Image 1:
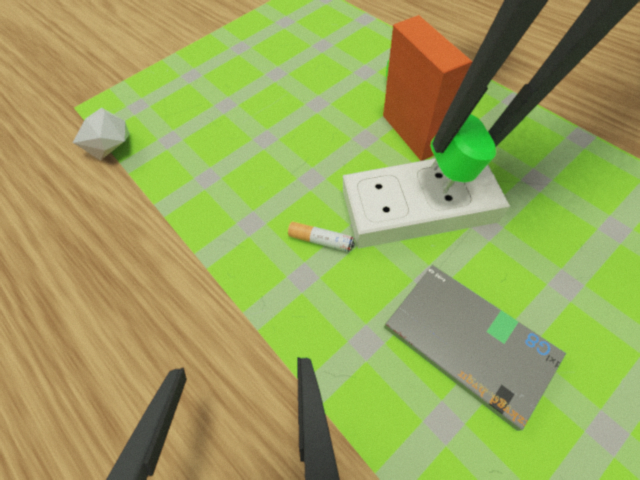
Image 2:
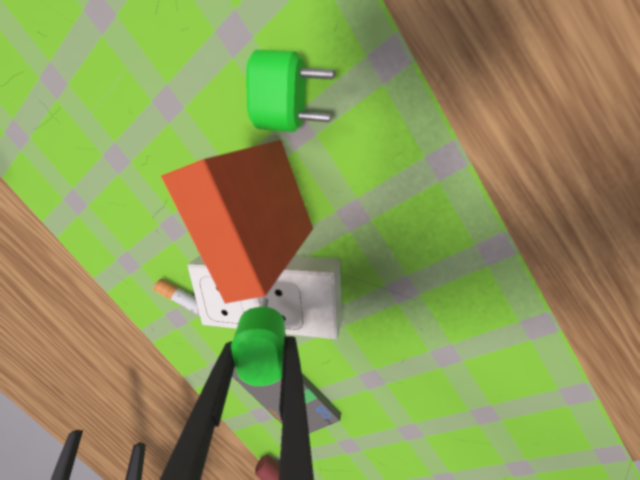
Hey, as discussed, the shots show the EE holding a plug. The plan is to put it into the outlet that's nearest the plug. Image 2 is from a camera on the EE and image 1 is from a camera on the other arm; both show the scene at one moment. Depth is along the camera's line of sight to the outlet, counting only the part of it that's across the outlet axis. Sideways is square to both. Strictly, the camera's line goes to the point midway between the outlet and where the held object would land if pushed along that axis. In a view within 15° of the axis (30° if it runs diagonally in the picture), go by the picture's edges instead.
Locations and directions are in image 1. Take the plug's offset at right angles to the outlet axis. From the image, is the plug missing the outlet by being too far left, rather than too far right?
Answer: Yes

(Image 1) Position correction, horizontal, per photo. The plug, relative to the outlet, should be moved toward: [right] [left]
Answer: Right

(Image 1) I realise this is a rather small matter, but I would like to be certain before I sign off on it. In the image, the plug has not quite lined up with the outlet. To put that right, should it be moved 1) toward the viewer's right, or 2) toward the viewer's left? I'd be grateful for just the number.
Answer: 1

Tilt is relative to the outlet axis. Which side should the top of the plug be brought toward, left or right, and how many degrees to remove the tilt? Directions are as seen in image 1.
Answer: Left, 14°

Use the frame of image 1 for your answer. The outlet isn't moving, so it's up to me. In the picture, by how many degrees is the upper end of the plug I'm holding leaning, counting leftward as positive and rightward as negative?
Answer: -14°

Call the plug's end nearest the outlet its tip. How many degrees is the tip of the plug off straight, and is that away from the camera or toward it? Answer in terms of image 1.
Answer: 9°, toward the camera

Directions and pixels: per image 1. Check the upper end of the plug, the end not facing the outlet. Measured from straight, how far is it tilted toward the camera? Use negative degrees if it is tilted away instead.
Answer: -9°

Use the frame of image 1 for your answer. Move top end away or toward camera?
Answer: toward

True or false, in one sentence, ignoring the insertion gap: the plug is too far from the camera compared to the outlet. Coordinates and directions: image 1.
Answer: False, it is not too far from the camera.
